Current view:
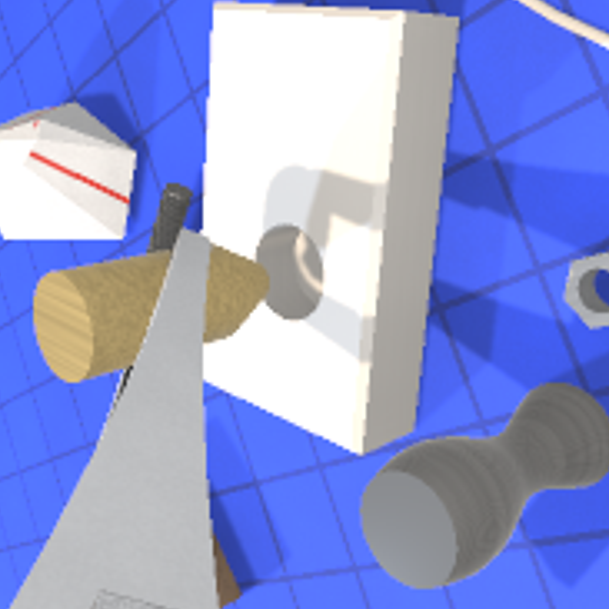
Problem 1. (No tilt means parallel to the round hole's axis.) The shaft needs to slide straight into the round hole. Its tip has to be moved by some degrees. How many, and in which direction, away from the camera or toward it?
2.0 degrees, away from the camera.
